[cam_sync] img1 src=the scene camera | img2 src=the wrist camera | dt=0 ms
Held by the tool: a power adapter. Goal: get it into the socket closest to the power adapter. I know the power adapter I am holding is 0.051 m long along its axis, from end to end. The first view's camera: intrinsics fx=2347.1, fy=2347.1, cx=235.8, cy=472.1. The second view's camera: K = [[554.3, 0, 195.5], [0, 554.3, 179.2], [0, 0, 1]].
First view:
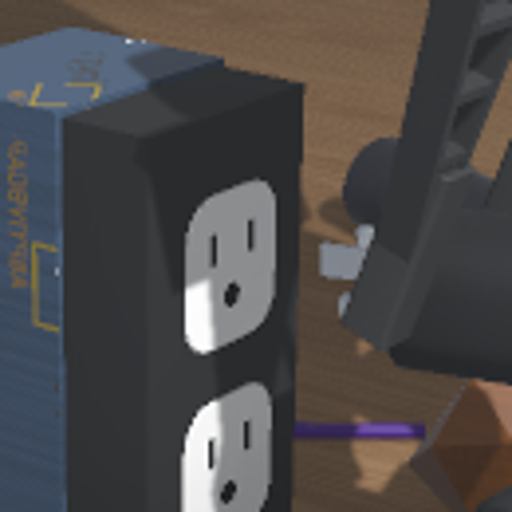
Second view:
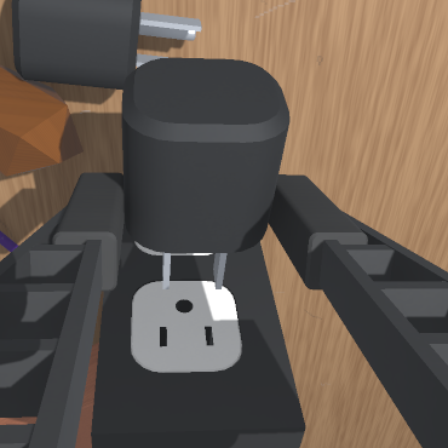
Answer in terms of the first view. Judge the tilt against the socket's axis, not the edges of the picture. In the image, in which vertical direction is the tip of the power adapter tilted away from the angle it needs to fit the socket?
Down
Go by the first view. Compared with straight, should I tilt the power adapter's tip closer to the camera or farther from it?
Closer to the camera.
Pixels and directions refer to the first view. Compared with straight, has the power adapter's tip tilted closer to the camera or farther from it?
Farther from the camera.
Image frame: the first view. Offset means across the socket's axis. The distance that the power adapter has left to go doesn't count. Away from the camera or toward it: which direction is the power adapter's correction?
Away from the camera.
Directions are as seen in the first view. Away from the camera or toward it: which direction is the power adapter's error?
Toward the camera.
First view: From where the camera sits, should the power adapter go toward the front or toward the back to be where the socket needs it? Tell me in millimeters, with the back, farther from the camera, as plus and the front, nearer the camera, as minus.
+1.4 mm
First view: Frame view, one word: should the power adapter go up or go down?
down
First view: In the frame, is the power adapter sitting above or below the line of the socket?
Above
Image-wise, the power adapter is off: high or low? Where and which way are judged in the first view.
High
